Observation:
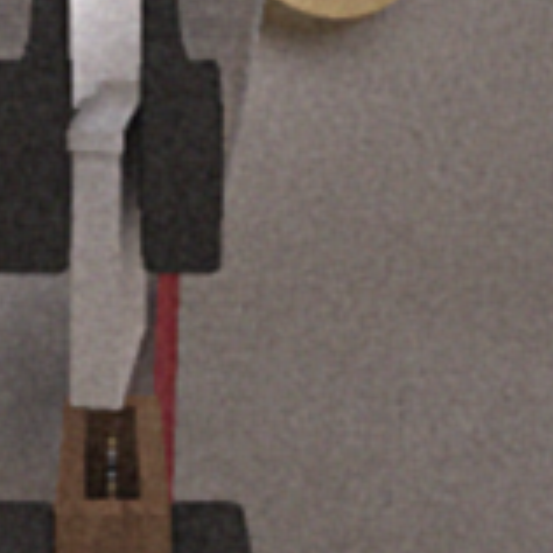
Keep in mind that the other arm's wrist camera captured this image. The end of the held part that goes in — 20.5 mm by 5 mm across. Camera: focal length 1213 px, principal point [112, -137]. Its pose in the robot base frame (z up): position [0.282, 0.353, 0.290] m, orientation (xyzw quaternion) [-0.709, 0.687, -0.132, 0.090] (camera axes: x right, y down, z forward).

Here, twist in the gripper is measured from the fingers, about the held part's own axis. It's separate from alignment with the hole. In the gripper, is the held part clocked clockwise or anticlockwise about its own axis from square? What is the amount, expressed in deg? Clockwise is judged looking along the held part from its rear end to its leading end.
Clockwise, 9.0 degrees

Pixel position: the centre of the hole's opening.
[112, 448]

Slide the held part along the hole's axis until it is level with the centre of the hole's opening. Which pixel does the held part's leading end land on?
[111, 427]

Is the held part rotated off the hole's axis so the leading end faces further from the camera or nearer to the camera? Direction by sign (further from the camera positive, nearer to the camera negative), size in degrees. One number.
4.2

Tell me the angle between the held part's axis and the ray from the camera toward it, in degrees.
64.6 degrees

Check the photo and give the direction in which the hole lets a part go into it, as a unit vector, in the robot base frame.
[-0.96, -0.04, -0.29]

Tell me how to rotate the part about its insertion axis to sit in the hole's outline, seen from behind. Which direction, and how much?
Counterclockwise, 9.0 degrees

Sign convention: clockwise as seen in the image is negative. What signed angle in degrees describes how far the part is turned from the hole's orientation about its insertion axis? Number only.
-9.0

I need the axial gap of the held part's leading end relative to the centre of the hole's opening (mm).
6.9 mm

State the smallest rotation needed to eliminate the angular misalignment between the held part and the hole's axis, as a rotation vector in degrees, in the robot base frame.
[0, 4, 0]

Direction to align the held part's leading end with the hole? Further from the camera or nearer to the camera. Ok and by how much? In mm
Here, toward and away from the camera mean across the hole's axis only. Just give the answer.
Nearer, 4.9 mm

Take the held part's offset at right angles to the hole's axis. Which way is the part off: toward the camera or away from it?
Away from the camera, 4.9 mm.

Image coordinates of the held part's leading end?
[111, 363]

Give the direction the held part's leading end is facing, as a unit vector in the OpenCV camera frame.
[0.00, 1.00, 0.05]

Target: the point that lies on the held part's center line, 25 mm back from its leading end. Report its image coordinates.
[111, 134]

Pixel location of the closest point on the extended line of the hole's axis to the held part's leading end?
[112, 381]

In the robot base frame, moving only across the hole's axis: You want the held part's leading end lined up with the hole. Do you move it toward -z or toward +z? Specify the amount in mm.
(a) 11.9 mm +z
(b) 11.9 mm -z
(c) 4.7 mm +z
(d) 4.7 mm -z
c

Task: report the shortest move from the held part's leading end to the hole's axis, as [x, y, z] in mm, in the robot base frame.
[-1.4, 0.2, 4.7]

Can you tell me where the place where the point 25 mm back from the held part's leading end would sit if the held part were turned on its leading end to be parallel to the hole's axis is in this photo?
[111, 130]

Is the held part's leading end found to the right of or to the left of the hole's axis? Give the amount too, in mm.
Left, 0.1 mm

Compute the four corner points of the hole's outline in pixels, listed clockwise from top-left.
[86, 405], [137, 405], [142, 500], [81, 500]
